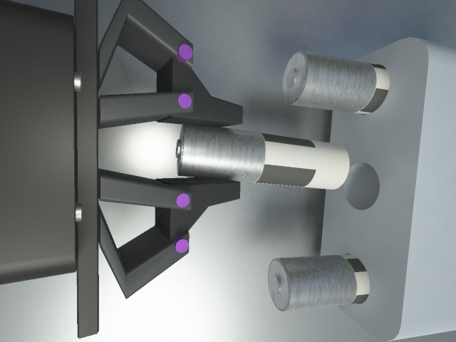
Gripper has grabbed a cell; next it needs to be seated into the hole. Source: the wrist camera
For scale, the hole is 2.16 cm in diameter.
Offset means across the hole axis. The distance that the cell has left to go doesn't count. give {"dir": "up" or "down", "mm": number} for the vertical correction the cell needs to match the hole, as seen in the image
{"dir": "down", "mm": 8.2}
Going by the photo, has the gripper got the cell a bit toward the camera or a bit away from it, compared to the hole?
A bit away from the camera, 4.3 mm.
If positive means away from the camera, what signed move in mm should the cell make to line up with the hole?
-4.3 mm
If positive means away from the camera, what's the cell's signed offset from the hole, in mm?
+4.3 mm
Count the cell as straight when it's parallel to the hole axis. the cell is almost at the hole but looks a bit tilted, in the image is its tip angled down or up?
its tip is angled down.
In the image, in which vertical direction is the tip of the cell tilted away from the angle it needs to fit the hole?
Down
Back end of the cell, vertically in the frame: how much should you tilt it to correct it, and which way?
3°, down
